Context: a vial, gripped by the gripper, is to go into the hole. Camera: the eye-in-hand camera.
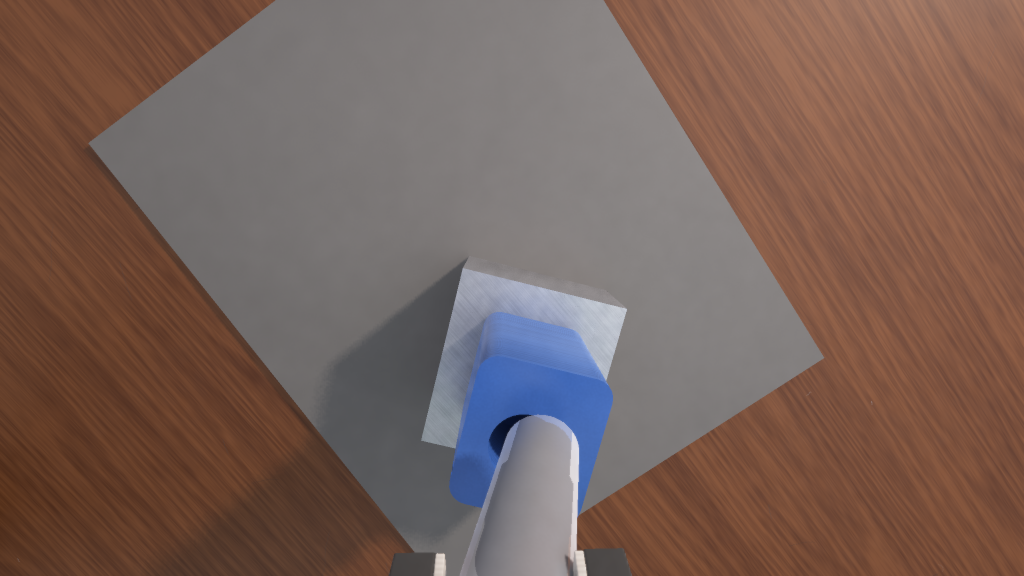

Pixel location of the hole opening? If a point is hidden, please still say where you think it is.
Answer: (523, 448)
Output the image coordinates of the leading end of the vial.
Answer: (541, 448)
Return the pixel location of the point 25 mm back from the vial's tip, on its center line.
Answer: (533, 493)
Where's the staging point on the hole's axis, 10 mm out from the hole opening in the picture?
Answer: (524, 463)
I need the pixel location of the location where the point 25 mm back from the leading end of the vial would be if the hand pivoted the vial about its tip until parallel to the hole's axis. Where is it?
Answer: (548, 494)
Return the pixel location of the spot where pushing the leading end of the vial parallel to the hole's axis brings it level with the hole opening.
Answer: (538, 430)
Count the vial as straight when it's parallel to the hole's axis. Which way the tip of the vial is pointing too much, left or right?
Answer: It points too much to the right.
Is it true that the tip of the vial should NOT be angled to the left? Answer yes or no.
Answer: no
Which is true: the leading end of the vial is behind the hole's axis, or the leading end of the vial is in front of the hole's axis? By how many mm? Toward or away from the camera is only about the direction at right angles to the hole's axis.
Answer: In front, 5.1 mm
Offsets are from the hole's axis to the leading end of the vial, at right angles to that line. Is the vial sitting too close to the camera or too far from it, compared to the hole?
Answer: Too close
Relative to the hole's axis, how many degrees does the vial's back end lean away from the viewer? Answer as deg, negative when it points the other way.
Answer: -1
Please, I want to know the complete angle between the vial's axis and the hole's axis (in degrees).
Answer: 9°
